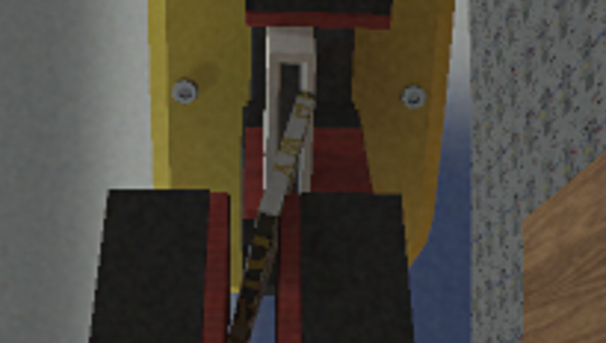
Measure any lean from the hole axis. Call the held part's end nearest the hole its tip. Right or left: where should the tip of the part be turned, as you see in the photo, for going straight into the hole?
left
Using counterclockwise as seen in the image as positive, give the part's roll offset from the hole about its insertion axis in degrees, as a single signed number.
-11
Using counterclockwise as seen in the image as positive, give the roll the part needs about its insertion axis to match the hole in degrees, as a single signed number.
11
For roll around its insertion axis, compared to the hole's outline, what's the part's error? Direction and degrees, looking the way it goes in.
Clockwise 11°
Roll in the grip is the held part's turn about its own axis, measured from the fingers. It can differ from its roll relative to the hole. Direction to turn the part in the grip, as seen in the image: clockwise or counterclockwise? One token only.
counterclockwise
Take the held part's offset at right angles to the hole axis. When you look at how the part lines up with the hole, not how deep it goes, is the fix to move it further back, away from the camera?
No
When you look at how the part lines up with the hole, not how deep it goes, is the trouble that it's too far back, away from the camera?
Yes
